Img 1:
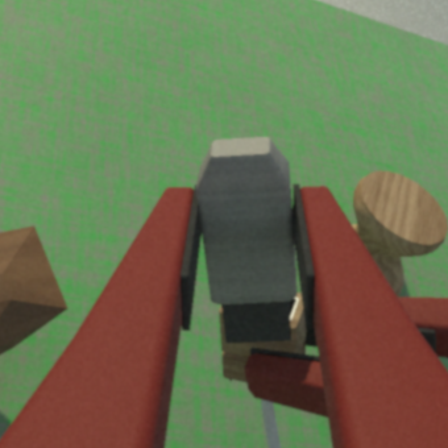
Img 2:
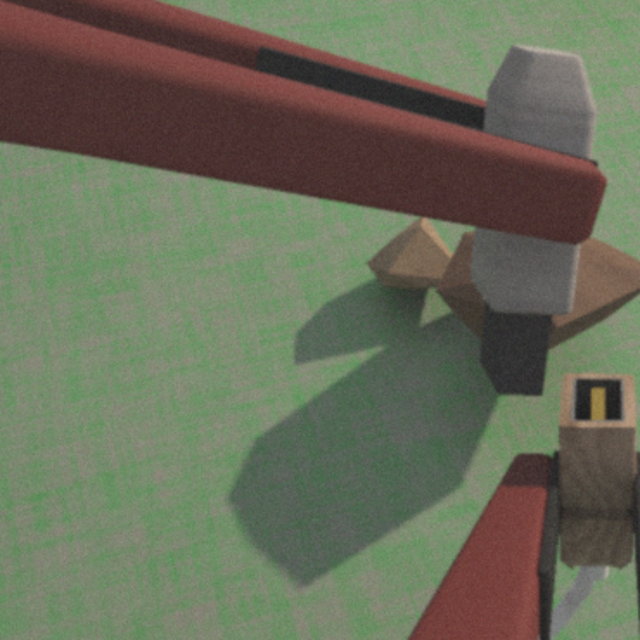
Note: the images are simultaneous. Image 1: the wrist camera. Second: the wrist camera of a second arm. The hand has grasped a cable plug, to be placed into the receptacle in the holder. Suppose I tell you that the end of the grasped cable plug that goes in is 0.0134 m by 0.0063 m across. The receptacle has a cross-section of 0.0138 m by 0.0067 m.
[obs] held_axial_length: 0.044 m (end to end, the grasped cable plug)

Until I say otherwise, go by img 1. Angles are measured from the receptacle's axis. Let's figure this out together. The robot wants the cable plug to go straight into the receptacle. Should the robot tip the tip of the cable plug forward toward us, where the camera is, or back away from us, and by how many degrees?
Back away from us, 8 degrees.

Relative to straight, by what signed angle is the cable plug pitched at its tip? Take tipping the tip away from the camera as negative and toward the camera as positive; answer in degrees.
+8°

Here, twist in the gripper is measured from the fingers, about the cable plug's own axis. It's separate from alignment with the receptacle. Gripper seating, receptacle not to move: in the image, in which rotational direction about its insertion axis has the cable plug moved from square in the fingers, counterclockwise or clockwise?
Clockwise

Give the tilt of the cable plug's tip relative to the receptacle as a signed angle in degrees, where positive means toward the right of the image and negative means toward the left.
+3°

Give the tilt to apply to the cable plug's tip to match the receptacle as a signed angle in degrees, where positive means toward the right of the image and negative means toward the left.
-3°

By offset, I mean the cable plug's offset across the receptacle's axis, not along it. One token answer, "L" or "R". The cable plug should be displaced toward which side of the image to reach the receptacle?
R

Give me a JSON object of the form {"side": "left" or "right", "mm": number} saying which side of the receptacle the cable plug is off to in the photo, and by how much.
{"side": "left", "mm": 1.1}

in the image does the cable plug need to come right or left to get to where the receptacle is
right

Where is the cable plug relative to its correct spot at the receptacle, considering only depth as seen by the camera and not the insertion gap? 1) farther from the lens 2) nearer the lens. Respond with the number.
2

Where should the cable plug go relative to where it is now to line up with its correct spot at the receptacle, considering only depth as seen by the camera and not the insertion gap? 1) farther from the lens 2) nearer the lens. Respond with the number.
1

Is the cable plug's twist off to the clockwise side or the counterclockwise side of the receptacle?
counterclockwise

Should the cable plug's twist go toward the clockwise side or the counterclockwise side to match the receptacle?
clockwise

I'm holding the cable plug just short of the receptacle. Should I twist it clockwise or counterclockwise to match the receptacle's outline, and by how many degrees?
Clockwise, 16 degrees.
